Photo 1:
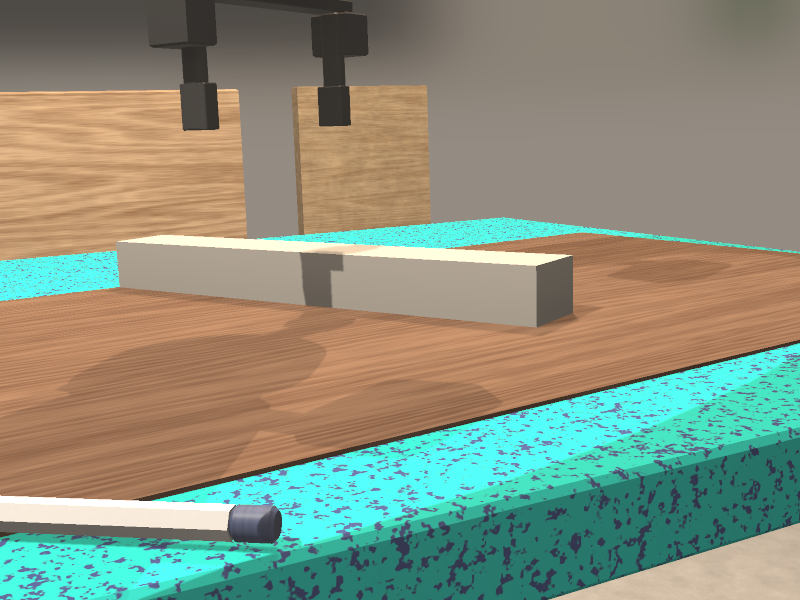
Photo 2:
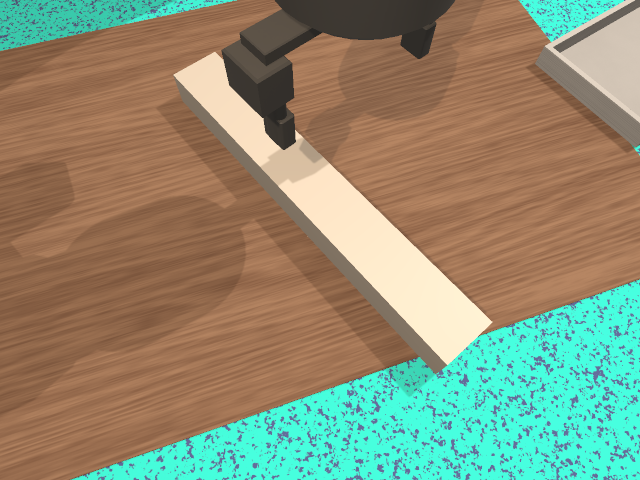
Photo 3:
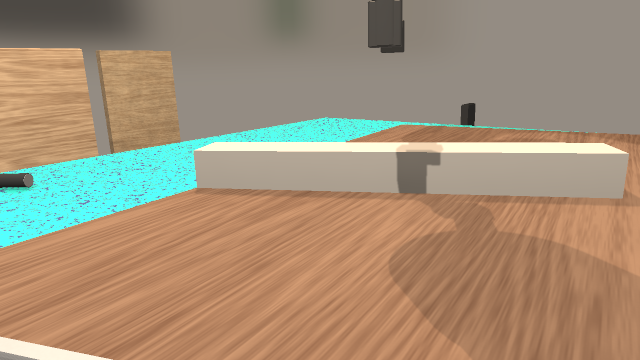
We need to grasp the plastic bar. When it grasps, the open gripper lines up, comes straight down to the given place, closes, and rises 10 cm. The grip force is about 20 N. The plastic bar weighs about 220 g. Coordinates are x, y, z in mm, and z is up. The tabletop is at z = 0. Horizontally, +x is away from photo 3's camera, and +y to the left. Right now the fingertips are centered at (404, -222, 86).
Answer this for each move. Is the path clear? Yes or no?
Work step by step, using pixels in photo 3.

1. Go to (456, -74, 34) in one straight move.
Path of the gripper's tip: (389, 50) to (169, 136)
Height above the table: 86 mm to 34 mm
Nothing is in the way.
Answer: Yes
